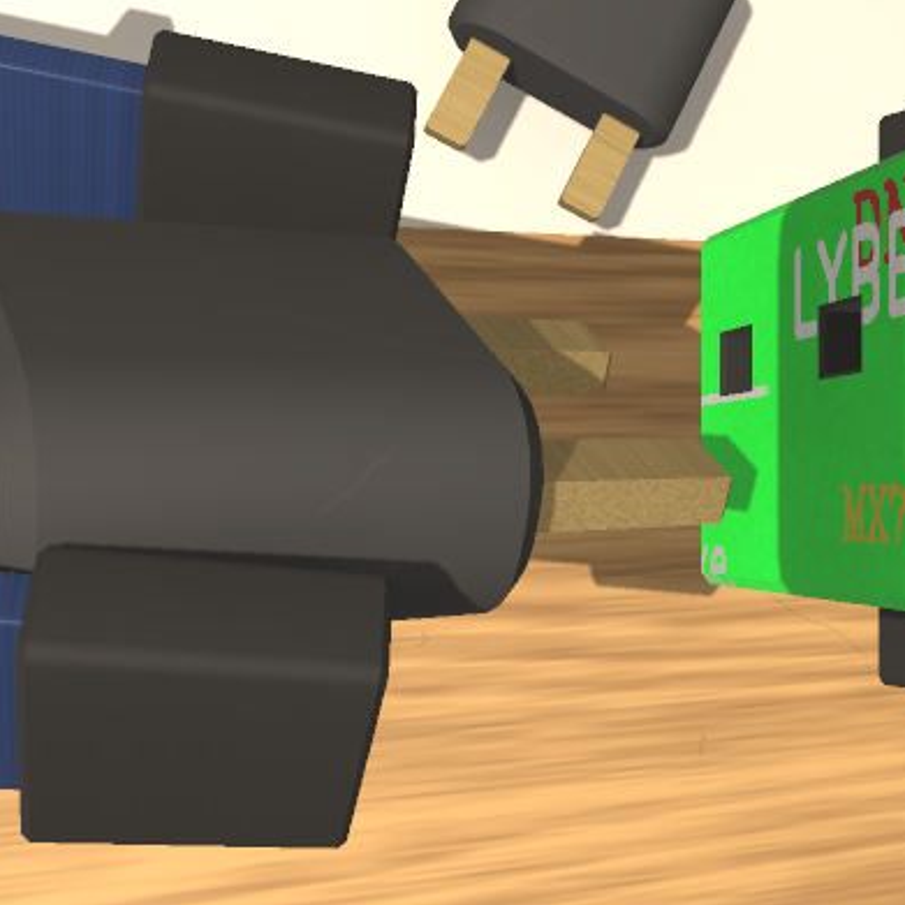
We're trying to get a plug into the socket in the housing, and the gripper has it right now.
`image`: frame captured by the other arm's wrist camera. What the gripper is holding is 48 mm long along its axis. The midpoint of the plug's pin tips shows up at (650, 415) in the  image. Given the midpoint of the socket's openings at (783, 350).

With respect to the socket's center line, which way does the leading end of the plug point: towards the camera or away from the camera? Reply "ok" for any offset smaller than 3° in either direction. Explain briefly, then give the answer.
If it were straight, the plug would be seen about 73° from end-on
It's seen about 62° from end-on
Its back end leans 73 - 62 = 11° towards the camera, so its leading end points away from the camera
Answer: Away

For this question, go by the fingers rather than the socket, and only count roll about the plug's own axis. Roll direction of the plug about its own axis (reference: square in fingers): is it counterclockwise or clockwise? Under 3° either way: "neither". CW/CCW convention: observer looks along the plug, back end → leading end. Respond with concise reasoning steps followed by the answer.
Across its leading end, its midline runs from (645, 437) to (655, 393)
Square in the fingers, that would run from (642, 431) to (659, 399)
So it's rolled about 23° counterclockwise
Answer: Counterclockwise

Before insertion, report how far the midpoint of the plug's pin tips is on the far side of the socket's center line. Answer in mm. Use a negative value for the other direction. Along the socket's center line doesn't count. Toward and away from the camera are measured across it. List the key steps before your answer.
Leading end at (650, 415), socket at (783, 350)
Gap along the axis ≈ 9.0 mm
Pushed straight in, it lands at (755, 418)
Its miss has a component of 26.3 px away from the camera
Scale that way ≈ 4.49 px/mm
Offset = 26.3 / 4.49 = 5.9 mm
Answer: +5.9

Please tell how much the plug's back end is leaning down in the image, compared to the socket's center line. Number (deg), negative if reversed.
+1

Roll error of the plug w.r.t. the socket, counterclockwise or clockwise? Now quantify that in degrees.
Clockwise, 29°

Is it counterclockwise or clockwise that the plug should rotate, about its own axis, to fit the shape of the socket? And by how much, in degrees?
Counterclockwise, 29°

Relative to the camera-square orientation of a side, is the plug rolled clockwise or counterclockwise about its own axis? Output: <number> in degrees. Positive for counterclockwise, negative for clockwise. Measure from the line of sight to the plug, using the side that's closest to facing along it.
-27

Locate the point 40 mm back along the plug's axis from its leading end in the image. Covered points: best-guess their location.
(94, 415)

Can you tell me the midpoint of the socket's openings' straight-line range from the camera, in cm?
12.8 cm

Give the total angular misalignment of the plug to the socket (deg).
10°

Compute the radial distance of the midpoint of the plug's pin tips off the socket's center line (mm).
8.1 mm
